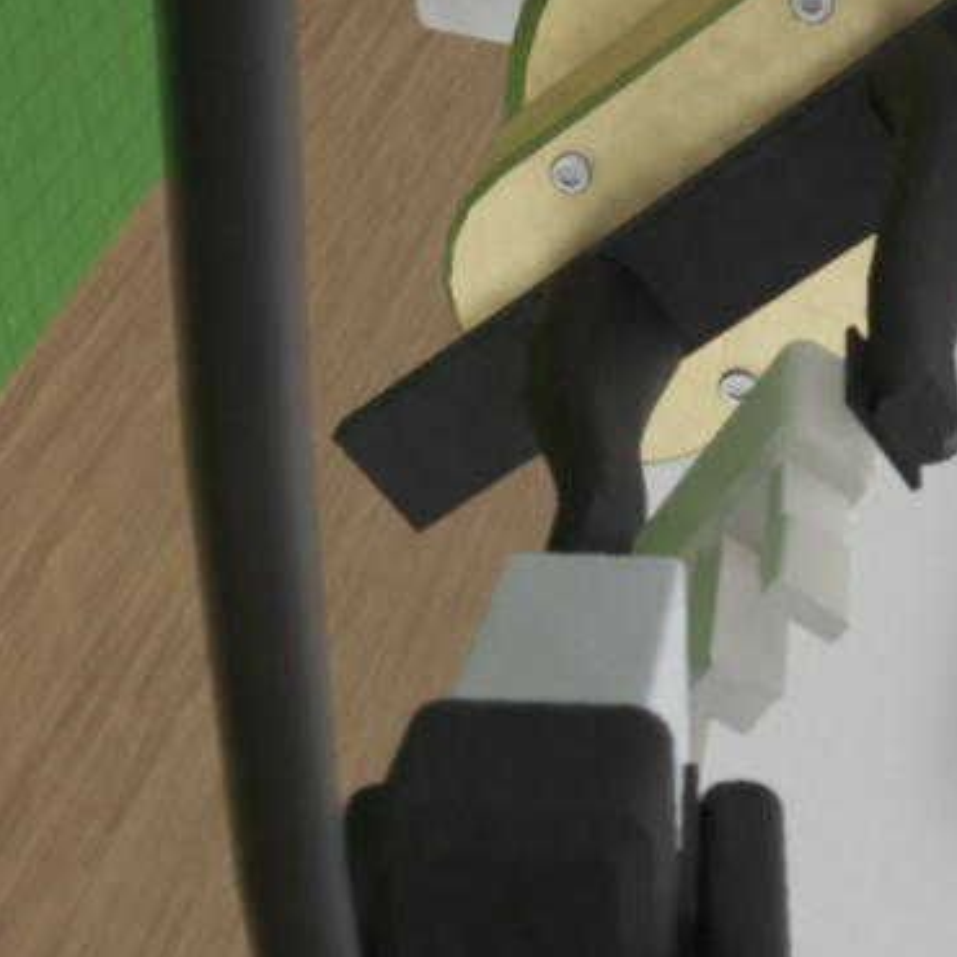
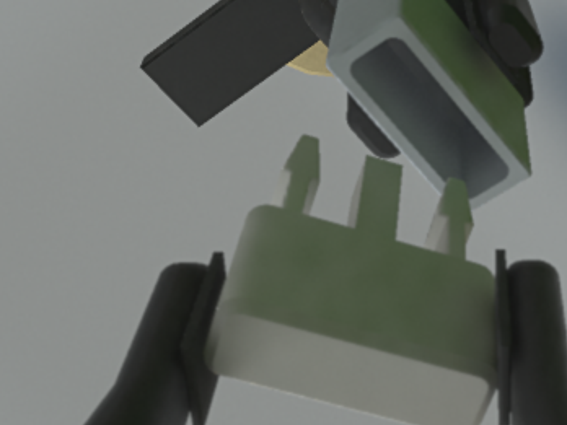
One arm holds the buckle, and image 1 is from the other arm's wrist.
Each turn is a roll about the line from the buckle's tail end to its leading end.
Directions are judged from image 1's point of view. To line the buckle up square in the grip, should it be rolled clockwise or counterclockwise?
clockwise
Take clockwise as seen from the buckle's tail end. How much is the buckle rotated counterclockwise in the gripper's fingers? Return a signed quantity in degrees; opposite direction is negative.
-19.4
